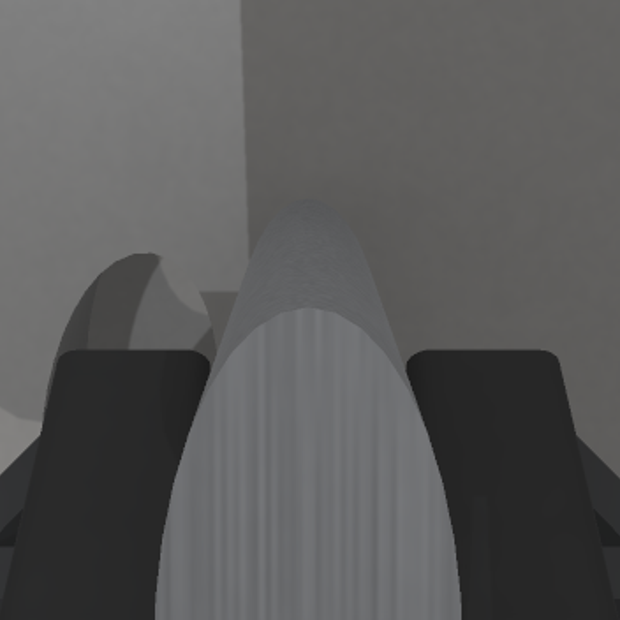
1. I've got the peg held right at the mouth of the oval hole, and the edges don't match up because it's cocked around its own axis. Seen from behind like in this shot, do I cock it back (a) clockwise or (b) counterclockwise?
a
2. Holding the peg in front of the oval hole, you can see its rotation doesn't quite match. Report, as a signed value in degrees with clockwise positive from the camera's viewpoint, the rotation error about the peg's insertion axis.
-8 degrees
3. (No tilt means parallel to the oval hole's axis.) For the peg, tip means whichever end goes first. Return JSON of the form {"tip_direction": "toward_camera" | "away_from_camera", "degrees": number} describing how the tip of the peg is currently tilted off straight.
{"tip_direction": "away_from_camera", "degrees": 6}
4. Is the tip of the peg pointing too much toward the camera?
No
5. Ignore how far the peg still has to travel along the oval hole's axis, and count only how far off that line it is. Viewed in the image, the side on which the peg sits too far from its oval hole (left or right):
Right
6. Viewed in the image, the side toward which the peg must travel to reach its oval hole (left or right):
Left
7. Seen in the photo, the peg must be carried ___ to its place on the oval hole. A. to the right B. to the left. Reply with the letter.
B
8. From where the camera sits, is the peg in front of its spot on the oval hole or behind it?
in front
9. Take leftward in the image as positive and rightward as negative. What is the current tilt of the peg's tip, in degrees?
-2°
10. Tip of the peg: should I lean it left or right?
Left.
